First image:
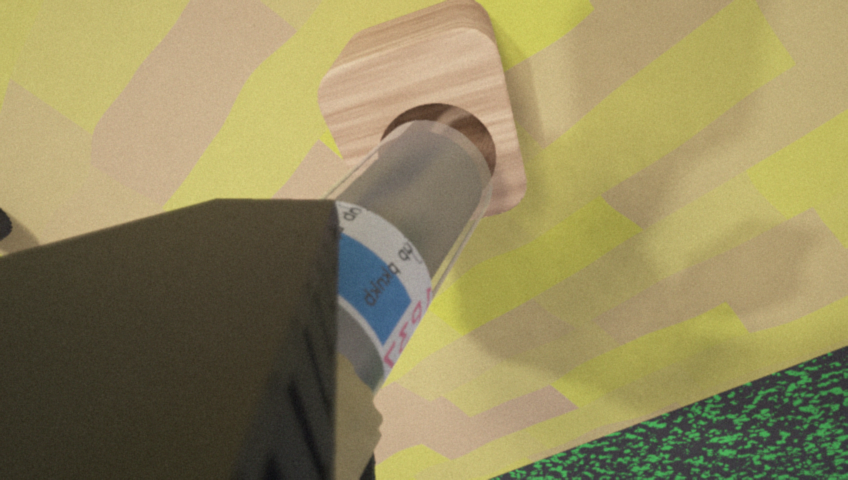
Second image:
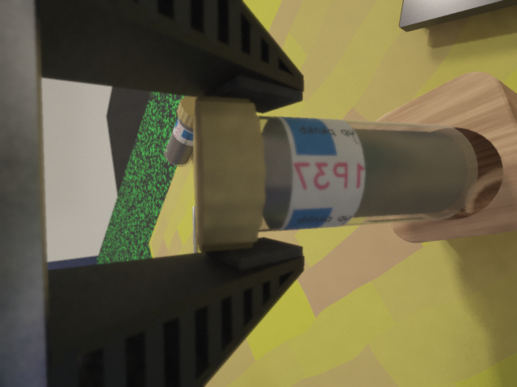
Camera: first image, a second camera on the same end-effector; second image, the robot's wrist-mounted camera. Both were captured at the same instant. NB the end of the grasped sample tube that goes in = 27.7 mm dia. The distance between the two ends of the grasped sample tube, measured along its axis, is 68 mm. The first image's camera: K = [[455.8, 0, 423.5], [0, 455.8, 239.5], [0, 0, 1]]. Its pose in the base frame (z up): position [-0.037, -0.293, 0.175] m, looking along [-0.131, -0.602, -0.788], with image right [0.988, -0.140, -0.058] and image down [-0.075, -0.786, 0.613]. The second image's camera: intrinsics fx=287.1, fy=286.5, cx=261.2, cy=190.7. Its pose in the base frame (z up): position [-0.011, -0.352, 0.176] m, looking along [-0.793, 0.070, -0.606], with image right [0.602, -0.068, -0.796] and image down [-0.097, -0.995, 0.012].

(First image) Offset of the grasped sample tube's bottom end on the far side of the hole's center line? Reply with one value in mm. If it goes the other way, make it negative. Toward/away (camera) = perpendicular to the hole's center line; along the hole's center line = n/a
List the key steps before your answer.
The first image: tip at [435, 176], hole at [436, 160]
The second image: tip at [433, 172], hole at [444, 174]
Let g be the gap along the axis, d the offset away from the first image's camera, and s the offset to the right in the first image
s ≈ 0.0 mm
In the first image it looks 3.6 mm out along the axis: 0.47 g + 0.88 d = 3.6
In the second image it looks -0.2 mm across the axis (down is positive): 1.0 d - 0.02 s = -0.2
Solving: g = 8.0 mm, d = -0.2 mm
So: -0.2
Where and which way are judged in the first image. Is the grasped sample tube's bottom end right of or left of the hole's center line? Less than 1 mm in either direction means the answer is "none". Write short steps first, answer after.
Tip at [435, 176], hole at [436, 160]
Gap along the axis ≈ 7.9 mm
Pushed straight in, it lands at [436, 159]
Its miss has a component of 0.1 px left
Scale that way ≈ 4.14 px/mm
Offset = 0.1 / 4.14 = 0.0 mm
So: none
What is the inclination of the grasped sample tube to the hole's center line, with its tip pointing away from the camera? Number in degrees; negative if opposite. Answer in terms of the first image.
-3
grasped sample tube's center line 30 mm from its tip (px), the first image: [370, 256]
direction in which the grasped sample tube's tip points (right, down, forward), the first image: [0.41, -0.58, 0.70]
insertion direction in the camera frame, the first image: [0.06, -0.61, 0.79]
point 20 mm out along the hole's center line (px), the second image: [414, 172]
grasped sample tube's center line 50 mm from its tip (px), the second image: [272, 174]
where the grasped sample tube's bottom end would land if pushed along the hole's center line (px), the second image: [444, 173]
